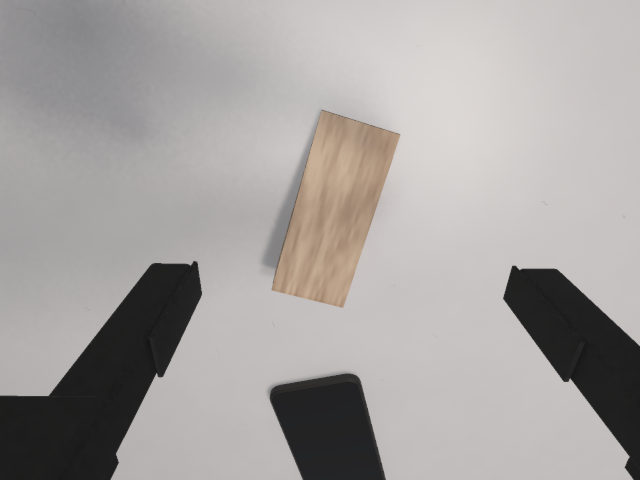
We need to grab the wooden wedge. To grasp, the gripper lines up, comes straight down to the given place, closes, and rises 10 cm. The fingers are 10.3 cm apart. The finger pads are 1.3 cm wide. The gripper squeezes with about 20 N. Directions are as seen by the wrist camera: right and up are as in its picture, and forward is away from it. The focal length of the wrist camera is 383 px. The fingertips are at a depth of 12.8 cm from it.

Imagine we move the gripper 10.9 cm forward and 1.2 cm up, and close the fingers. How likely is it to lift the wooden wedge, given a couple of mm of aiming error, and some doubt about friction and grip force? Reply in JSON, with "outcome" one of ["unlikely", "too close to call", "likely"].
{"outcome": "likely"}

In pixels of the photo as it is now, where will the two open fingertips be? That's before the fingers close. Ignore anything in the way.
(255, 241) and (421, 244)

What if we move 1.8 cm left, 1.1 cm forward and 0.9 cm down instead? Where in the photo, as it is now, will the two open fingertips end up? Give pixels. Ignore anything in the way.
(161, 300) and (443, 304)

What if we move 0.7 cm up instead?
(200, 257) and (506, 261)

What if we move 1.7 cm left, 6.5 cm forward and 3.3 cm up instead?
(206, 200) and (410, 203)
